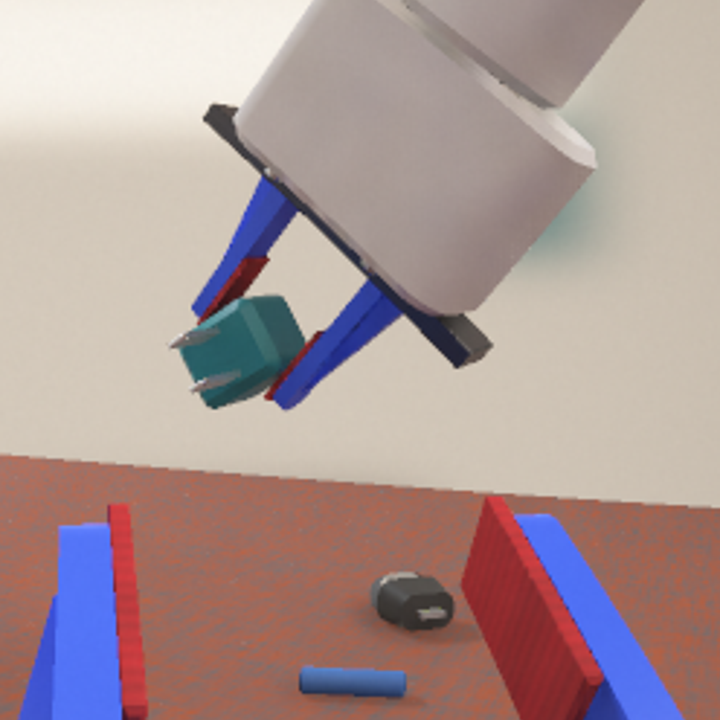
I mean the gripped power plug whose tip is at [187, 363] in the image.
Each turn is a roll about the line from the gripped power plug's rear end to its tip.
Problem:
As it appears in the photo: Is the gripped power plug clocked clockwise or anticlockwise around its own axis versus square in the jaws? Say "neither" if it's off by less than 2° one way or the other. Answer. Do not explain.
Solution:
Clockwise
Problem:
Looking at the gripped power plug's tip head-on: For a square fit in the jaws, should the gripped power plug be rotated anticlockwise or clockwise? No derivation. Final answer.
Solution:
Anticlockwise
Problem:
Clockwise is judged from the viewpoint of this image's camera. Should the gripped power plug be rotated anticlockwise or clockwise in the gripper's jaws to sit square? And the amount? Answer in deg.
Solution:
Anticlockwise, 17.8°
